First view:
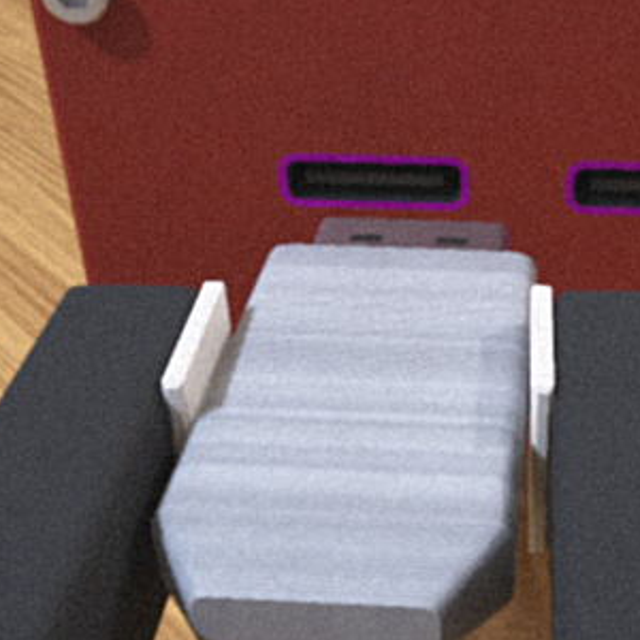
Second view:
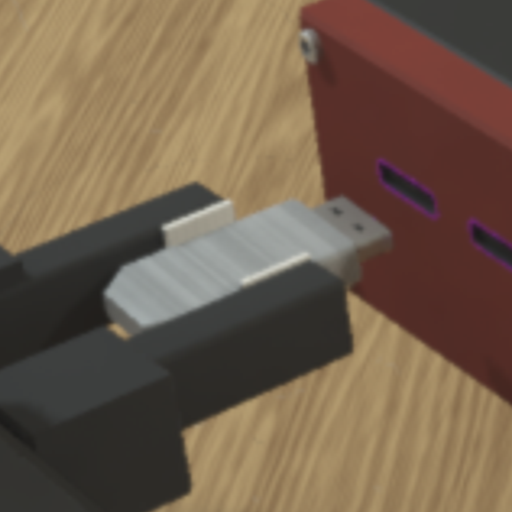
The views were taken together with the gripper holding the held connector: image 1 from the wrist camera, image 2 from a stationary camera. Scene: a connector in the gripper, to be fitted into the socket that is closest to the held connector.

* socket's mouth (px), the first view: (374, 182)
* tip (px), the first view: (415, 238)
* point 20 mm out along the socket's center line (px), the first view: (350, 280)
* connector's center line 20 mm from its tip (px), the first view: (385, 359)
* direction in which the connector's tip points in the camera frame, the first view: [0.06, -0.56, 0.83]
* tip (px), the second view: (368, 222)
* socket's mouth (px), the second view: (407, 188)
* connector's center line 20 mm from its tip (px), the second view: (272, 261)
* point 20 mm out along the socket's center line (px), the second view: (316, 227)
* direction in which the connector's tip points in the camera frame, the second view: [0.75, -0.35, 0.56]
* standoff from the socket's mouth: 12.2 mm
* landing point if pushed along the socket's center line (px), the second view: (423, 198)
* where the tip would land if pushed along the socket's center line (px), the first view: (424, 181)
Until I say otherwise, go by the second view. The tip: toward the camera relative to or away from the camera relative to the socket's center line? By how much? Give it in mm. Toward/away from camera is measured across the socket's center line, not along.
4.5 mm toward
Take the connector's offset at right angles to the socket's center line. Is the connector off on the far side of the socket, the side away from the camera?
No
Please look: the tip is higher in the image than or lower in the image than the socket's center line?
lower
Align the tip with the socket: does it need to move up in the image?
yes
